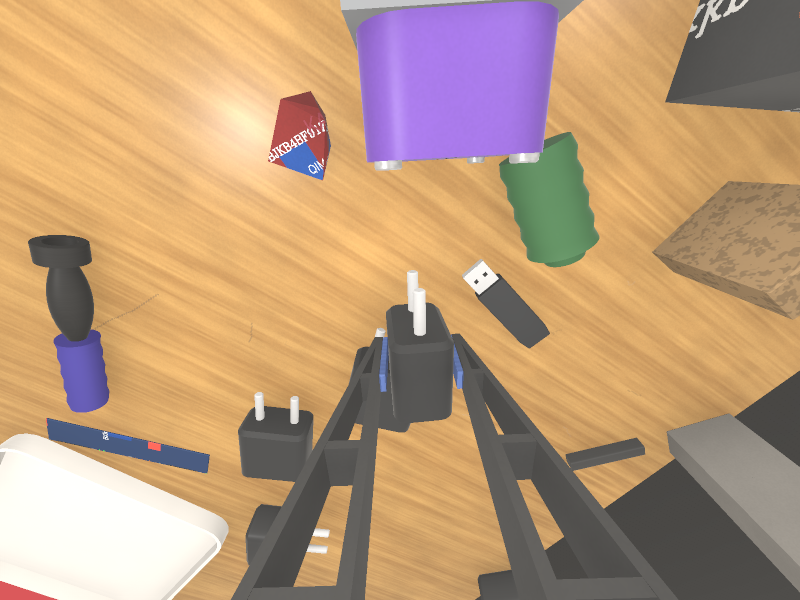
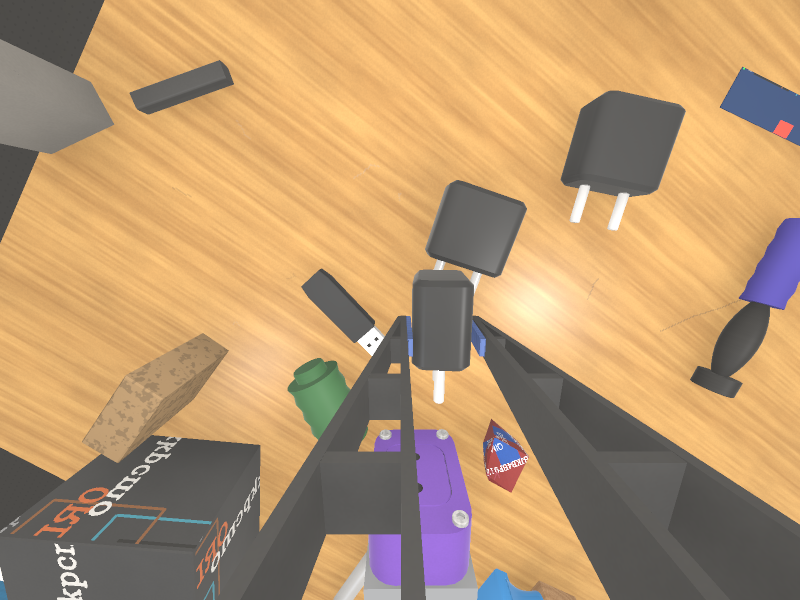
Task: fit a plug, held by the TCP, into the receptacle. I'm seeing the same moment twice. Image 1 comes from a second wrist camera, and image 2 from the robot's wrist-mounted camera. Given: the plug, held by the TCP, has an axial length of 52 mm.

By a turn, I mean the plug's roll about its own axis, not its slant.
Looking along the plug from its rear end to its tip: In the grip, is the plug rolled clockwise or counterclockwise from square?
Clockwise
